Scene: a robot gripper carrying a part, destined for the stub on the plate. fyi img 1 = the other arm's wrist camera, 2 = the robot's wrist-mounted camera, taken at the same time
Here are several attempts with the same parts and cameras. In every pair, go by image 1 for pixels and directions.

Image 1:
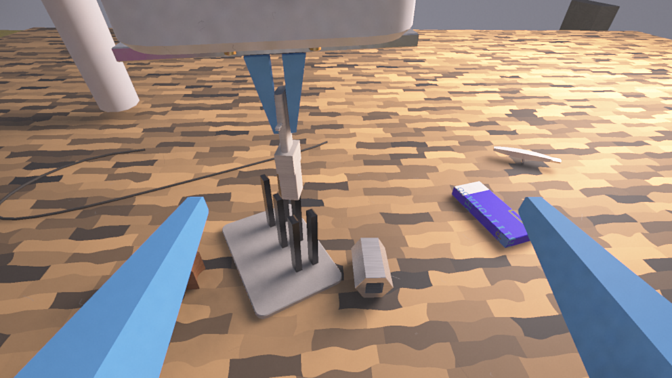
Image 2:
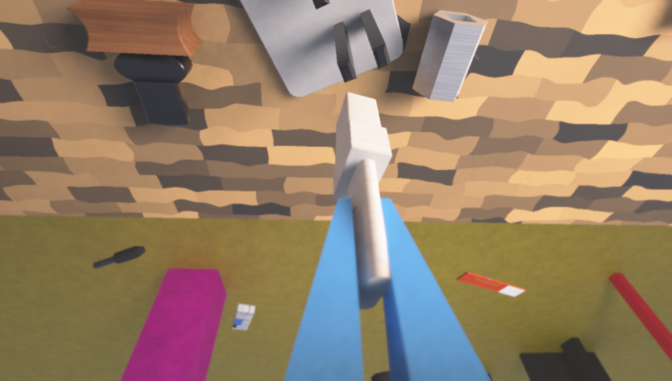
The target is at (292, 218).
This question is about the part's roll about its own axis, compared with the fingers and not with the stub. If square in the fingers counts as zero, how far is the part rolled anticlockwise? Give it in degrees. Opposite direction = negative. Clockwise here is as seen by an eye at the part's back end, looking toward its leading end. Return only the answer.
-15.5

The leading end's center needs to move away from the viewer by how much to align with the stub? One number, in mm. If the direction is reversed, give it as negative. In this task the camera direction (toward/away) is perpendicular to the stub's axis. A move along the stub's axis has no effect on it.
4.1

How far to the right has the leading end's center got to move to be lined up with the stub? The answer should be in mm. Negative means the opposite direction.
-1.3

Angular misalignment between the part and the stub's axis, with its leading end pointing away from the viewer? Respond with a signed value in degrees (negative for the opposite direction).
0.5
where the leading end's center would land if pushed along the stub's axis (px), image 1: (295, 222)

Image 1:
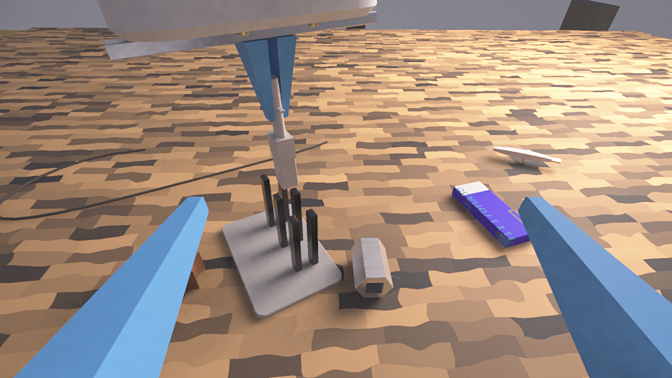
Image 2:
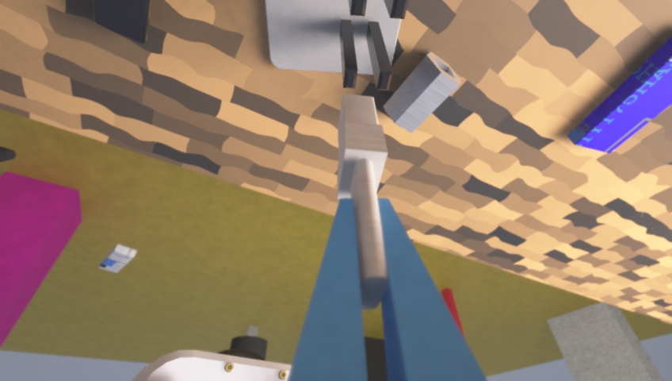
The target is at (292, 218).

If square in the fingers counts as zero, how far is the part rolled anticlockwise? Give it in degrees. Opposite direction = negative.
-6.6

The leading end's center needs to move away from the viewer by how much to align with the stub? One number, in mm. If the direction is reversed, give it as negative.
-3.4

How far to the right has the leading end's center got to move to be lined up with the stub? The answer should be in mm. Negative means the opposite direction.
1.5

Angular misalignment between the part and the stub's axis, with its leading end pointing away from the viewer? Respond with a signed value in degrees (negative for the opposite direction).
-4.4
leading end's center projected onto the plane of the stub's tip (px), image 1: (290, 215)

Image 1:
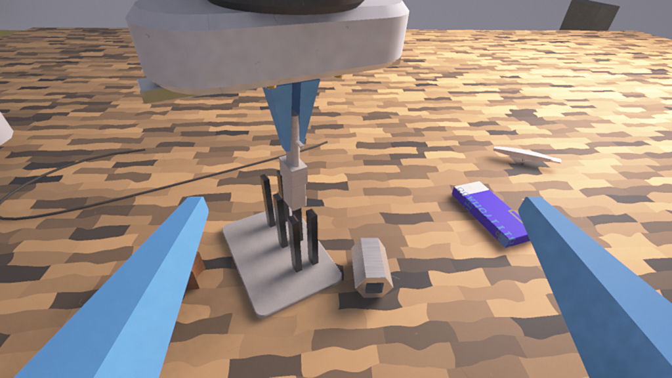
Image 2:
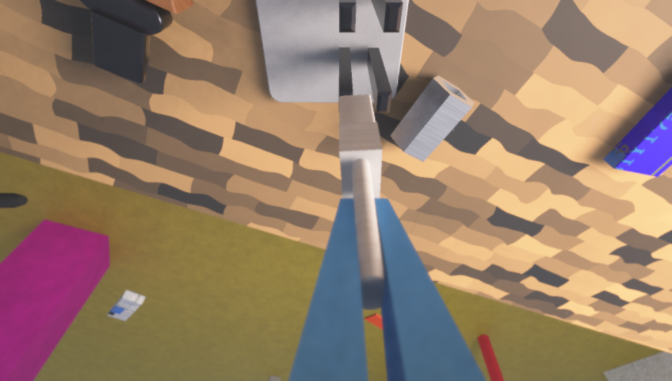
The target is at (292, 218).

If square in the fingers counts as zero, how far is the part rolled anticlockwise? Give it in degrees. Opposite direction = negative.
3.5

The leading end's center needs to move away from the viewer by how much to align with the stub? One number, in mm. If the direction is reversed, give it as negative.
-2.9

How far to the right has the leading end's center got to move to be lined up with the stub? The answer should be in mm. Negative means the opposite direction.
-2.2

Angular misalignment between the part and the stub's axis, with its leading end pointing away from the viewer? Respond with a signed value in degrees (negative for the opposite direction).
1.7
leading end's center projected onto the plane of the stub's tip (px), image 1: (295, 215)

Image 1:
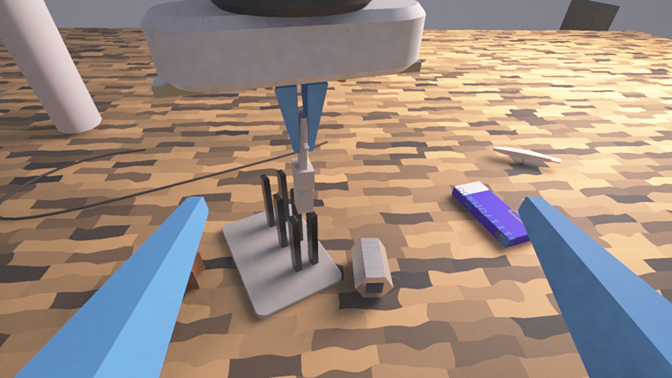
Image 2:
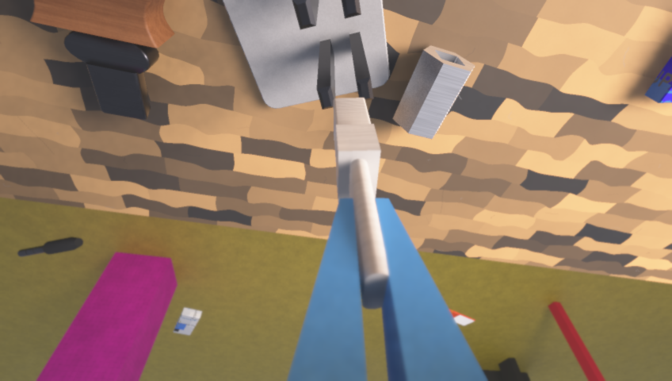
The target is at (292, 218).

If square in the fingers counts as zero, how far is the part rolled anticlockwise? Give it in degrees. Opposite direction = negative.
0.0

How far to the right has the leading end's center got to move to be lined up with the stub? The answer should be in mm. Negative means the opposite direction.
-7.9

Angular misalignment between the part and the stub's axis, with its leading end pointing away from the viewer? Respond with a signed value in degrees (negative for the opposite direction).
-1.2
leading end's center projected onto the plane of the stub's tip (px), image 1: (304, 217)
